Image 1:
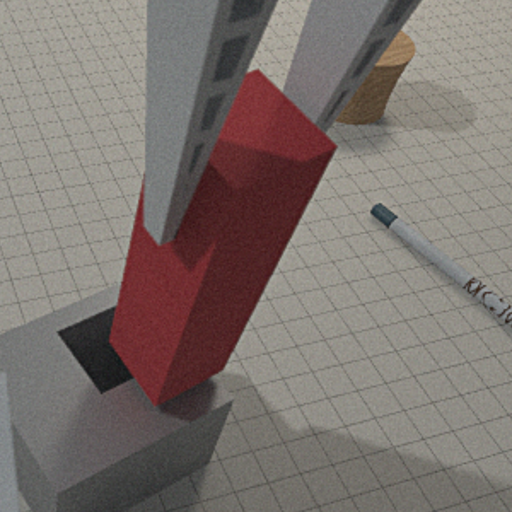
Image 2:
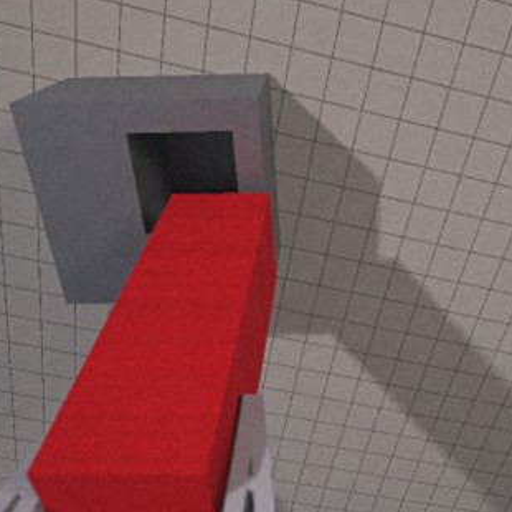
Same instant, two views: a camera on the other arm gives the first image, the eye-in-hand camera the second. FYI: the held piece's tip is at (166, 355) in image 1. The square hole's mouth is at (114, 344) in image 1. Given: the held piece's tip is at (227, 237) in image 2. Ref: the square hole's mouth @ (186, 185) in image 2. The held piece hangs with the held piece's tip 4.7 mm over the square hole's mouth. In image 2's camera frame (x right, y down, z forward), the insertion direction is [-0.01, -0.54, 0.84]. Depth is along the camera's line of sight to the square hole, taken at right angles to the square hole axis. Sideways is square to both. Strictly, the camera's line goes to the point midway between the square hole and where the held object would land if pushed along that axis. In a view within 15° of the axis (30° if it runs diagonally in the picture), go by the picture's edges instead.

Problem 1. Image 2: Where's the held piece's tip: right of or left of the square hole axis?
Right
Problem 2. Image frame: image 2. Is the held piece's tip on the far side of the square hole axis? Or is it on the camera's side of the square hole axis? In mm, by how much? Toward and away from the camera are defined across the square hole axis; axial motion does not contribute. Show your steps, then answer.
Image 2: tip at (227, 237), square hole at (186, 185)
Image 1: tip at (166, 355), square hole at (114, 344)
Let g be the gap along the axis, d the offset away from image 2's camera, and s the offset to the right in image 2
s ≈ 18.5 mm
In image 2 it looks 7.0 mm out along the axis: 0.35 g + 0.93 d - 0.12 s = 7.0
In image 1 it looks -1.4 mm out along the axis: 0.61 g - 0.79 d + 0.12 s = -1.4
Solving: g = 4.6 mm, d = 8.2 mm
=> 8.2 mm to the far side
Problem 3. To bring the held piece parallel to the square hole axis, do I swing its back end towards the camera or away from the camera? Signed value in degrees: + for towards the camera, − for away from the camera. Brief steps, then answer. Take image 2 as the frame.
If it were straight, the held piece would be seen about 23° from end-on
It's seen about 30° from end-on
Its back end leans 30 - 23 = 7° away from the camera, so its tip points towards the camera
=> 7
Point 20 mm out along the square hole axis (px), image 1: (119, 311)
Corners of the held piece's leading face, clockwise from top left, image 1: (109, 341), (176, 308), (223, 370), (154, 406)
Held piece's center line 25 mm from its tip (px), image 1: (178, 319)
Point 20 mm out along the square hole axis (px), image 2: (174, 205)
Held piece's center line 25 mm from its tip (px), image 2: (214, 277)
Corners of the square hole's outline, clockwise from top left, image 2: (125, 133), (232, 130), (242, 232), (145, 234)
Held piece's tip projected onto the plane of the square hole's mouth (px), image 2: (228, 232)
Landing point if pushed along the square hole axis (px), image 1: (164, 362)
